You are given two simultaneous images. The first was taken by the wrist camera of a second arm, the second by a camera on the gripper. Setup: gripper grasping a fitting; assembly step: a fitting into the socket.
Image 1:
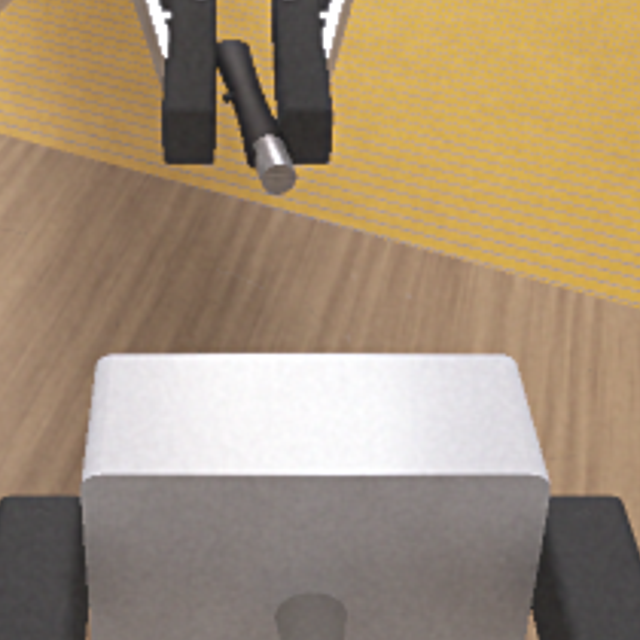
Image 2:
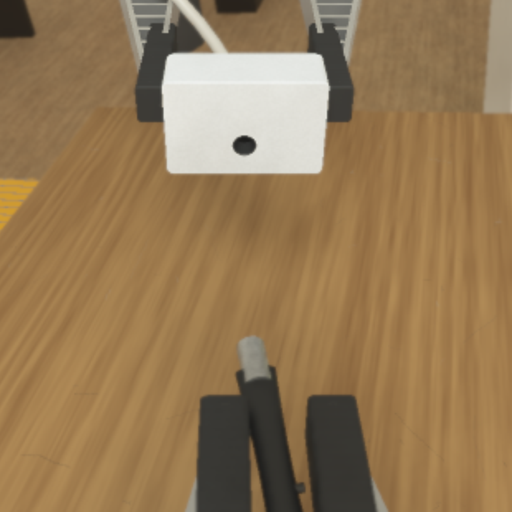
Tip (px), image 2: x=250, y=344
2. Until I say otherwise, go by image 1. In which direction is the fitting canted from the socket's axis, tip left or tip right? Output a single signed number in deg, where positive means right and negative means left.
9
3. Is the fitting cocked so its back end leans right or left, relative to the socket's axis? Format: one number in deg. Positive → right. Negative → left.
-9
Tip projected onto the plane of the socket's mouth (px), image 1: x=300, y=516
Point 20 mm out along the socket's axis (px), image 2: x=245, y=190
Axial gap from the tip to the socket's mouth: 64.9 mm
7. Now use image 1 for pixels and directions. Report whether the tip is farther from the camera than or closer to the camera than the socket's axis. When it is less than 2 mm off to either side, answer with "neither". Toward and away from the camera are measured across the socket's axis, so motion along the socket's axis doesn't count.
Farther
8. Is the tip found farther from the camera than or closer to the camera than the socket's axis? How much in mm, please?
4.1 mm farther
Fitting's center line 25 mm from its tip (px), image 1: x=251, y=107
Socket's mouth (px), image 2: x=244, y=145
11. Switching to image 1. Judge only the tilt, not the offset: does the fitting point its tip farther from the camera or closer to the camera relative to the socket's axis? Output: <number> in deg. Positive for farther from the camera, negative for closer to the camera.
-4
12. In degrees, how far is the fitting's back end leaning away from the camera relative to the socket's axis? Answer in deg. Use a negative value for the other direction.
4
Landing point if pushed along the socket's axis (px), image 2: x=244, y=158
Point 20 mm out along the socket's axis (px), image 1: x=294, y=362
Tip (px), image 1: x=279, y=179
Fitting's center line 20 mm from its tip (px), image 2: x=269, y=438
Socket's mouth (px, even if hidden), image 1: x=302, y=489
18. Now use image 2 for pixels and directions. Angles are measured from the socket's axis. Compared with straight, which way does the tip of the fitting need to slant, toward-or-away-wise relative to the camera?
Away from the camera
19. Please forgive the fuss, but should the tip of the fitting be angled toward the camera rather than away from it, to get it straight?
No
